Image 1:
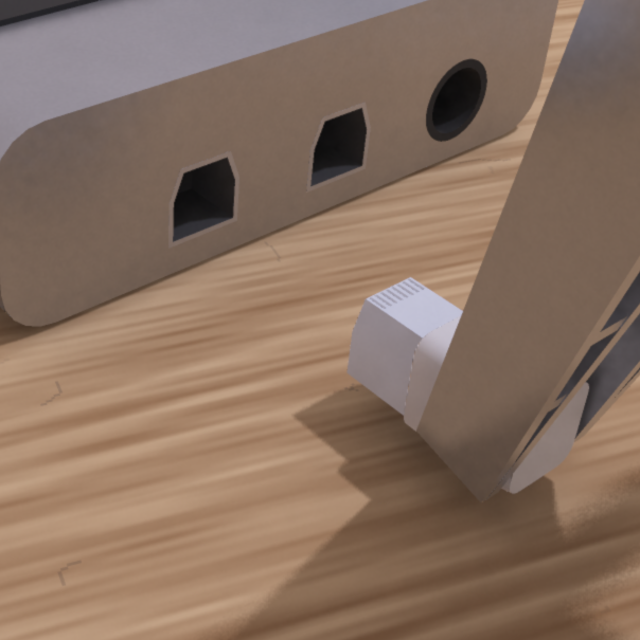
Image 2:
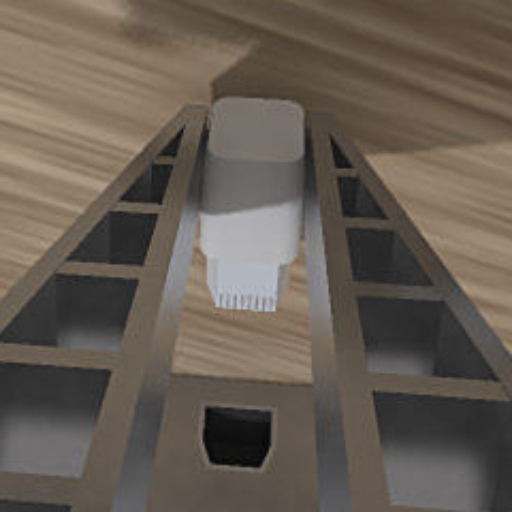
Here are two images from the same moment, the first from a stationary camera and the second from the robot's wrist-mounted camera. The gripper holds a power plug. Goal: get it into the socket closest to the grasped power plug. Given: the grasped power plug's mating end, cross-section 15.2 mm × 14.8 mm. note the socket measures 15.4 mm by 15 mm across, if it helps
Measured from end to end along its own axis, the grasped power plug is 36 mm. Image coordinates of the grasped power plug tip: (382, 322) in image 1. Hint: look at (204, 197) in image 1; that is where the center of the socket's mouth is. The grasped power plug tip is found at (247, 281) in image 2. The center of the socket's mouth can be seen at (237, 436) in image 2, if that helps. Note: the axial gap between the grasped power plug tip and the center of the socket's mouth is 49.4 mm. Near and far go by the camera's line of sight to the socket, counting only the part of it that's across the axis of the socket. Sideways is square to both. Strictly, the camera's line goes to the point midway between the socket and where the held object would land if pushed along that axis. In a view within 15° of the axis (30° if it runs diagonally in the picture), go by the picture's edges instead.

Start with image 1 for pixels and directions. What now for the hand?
It's lined up and straight, so guide it straight in.
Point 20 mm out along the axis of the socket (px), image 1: (270, 244)
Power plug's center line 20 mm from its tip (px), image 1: (470, 383)
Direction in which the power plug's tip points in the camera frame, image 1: [-0.62, -0.48, 0.62]
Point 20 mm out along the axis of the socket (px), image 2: (240, 379)
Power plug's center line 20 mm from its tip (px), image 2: (252, 201)
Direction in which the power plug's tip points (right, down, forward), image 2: [-0.01, 0.79, 0.62]
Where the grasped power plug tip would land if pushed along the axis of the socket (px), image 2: (237, 436)
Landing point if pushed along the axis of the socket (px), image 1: (204, 197)
